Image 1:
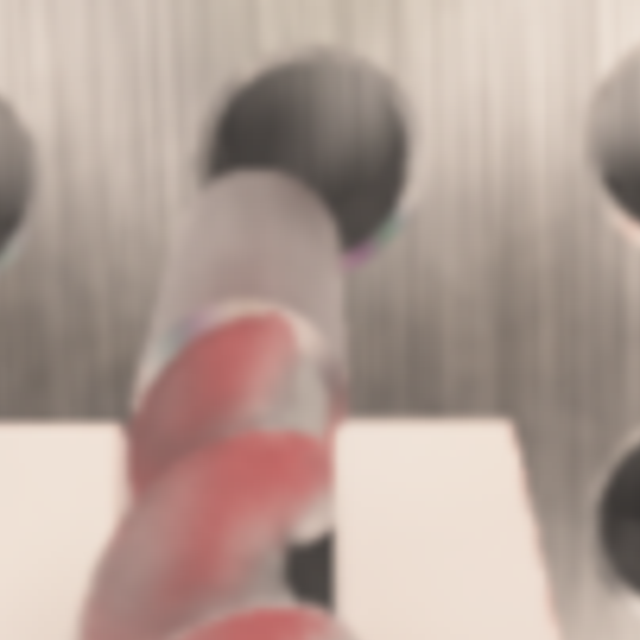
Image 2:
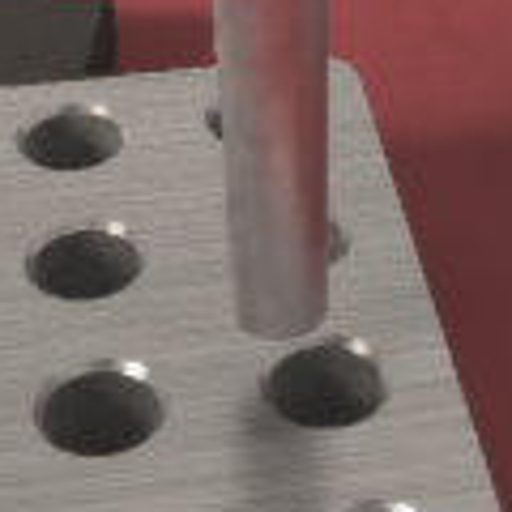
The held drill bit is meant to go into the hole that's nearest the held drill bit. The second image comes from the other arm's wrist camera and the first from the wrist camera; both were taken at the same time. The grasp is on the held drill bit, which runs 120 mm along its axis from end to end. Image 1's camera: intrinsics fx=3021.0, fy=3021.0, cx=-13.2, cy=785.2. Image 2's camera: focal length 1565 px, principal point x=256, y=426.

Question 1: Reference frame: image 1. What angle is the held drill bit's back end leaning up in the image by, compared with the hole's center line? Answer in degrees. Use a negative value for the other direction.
-1
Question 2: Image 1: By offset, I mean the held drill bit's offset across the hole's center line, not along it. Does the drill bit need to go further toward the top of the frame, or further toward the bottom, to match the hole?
Further toward the top
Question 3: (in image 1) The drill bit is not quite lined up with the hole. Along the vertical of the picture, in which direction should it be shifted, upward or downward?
Upward
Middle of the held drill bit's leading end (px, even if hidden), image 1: x=255, y=250
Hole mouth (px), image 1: x=309, y=163
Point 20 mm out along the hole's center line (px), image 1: x=309, y=199
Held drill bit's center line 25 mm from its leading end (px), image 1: x=249, y=314
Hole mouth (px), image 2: x=325, y=380
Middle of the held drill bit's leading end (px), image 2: x=280, y=314
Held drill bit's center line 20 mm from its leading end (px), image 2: x=276, y=182
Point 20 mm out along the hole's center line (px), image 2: x=327, y=256
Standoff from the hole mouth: 8 mm
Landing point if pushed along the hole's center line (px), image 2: x=281, y=362
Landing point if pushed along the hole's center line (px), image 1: x=257, y=234
